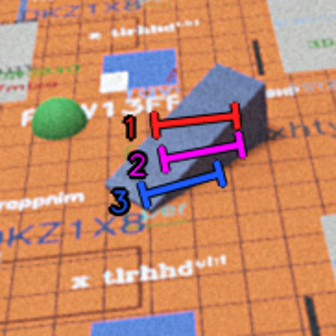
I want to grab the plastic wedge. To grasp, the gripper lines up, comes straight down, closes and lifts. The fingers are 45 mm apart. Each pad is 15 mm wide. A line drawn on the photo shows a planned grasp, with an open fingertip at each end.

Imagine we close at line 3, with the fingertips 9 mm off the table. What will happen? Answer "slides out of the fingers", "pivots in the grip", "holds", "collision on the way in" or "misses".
slides out of the fingers
